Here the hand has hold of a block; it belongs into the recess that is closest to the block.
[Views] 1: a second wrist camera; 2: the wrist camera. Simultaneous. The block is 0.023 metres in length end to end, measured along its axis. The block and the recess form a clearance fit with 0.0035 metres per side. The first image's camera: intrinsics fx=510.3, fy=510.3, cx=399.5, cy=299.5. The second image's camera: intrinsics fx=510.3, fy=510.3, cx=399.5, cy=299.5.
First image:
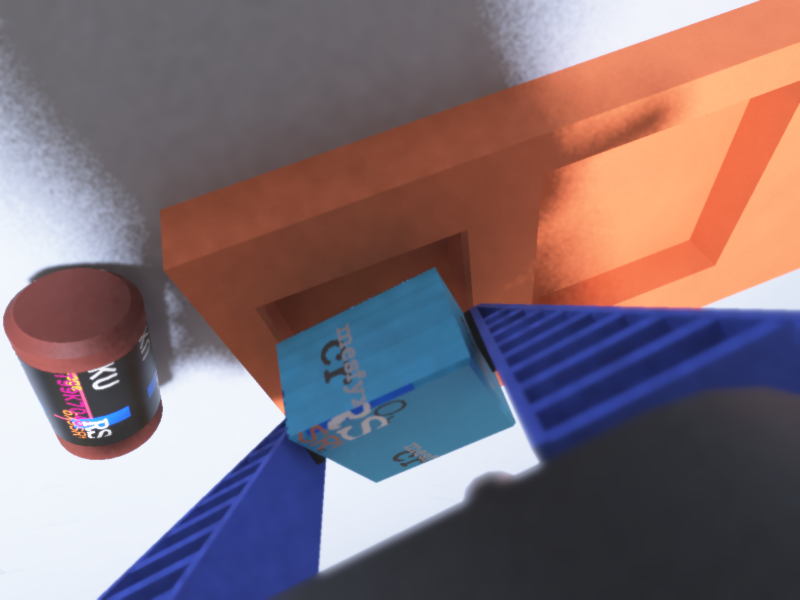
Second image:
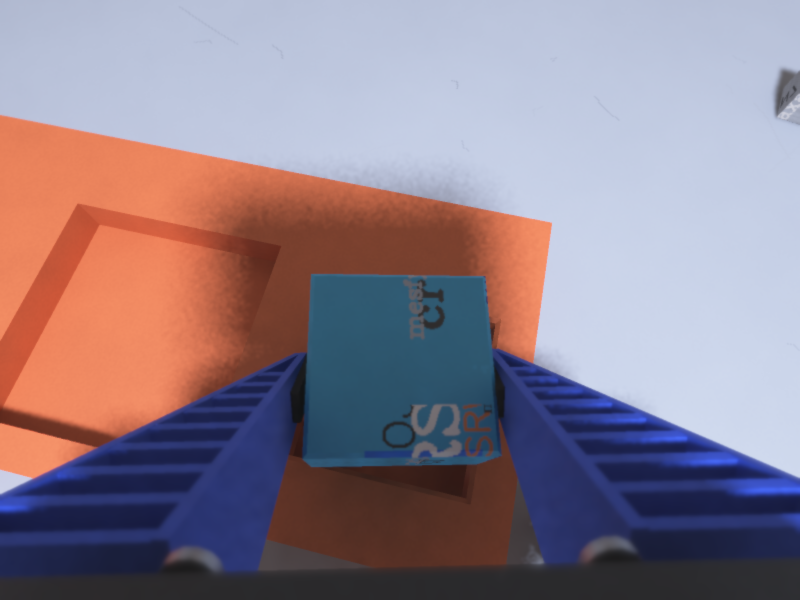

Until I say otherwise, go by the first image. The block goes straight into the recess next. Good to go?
Not yet. Swing the block's tail end 4.7° right, pivoting on its leading end. Turn it 14.3° clockwise, as seen from its tail end. Then slide it straight in.
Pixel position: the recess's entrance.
(383, 329)
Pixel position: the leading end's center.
(389, 342)
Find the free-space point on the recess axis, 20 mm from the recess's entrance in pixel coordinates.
(411, 398)
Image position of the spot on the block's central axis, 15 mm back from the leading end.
(405, 398)
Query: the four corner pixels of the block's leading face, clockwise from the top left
(281, 341), (431, 268), (478, 343), (357, 398)
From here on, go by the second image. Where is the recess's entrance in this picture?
(394, 384)
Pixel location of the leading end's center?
(393, 384)
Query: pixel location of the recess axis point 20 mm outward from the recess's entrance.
(394, 362)
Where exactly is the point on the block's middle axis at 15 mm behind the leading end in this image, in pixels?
(398, 369)
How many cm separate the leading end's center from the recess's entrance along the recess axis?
0.50 cm
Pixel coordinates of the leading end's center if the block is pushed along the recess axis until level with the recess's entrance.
(393, 389)
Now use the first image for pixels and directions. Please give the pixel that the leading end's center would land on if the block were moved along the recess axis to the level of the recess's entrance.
(382, 326)
